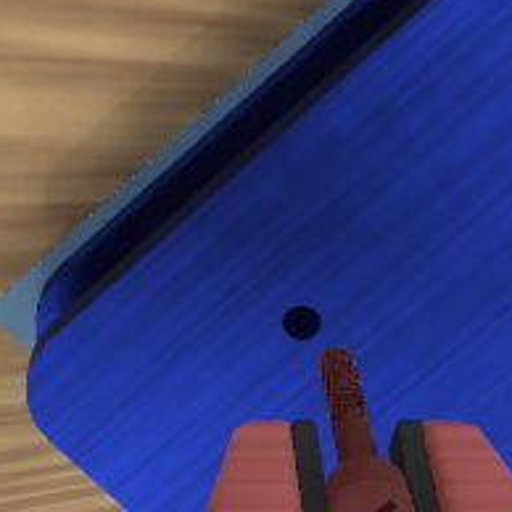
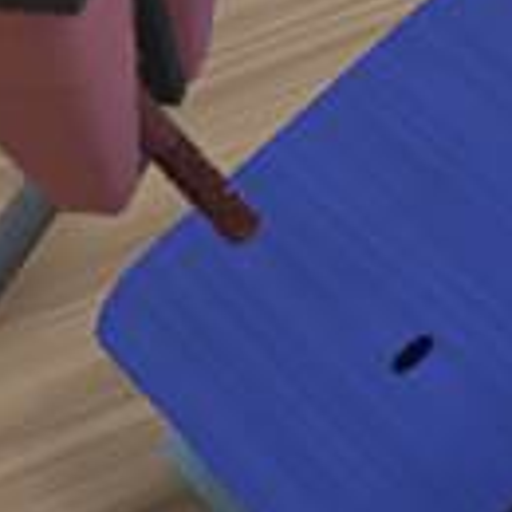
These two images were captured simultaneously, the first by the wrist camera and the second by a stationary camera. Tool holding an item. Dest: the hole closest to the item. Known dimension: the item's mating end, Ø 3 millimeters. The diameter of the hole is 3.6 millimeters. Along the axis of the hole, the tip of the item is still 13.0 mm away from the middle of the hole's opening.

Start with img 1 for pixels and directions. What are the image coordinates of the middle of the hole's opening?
[301, 322]

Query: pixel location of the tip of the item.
[336, 361]

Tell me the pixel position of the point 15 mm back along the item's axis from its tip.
[366, 495]

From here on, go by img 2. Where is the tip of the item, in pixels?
[245, 231]

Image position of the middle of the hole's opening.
[412, 354]

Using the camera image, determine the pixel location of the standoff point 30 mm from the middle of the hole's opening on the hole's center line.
[137, 36]

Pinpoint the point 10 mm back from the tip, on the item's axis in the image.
[151, 129]

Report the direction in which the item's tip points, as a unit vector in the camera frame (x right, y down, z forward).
[0.63, 0.69, 0.35]

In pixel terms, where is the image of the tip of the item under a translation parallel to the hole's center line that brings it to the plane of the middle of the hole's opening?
[361, 364]

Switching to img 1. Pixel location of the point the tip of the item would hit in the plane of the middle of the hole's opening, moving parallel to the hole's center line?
[312, 275]

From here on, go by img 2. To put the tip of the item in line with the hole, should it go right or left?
right

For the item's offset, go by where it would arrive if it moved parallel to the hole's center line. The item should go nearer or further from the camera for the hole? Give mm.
Nearer, 3.9 mm.

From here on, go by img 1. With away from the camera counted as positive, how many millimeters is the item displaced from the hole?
-4.5 mm

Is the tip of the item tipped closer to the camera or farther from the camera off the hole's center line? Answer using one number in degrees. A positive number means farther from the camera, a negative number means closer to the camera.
+1
